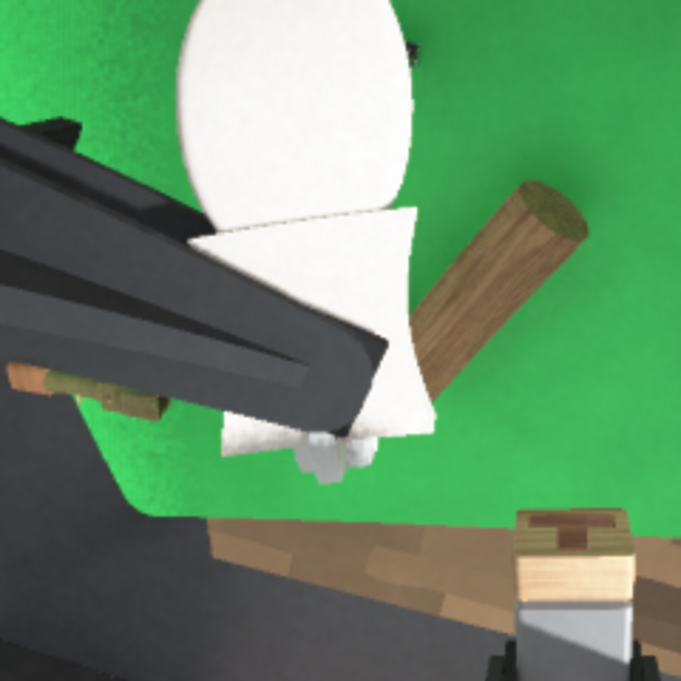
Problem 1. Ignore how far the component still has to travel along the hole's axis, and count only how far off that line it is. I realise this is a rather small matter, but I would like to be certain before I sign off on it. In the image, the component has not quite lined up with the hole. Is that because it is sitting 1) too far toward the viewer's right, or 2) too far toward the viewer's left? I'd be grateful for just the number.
2
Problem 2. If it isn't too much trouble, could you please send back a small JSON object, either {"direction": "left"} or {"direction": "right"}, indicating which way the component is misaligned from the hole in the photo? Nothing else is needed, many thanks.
{"direction": "left"}
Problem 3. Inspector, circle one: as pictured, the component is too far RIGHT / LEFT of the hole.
Left
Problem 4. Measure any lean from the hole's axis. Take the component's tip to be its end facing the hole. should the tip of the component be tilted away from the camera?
yes
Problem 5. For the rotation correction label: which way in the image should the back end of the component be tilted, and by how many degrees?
Right, 2°
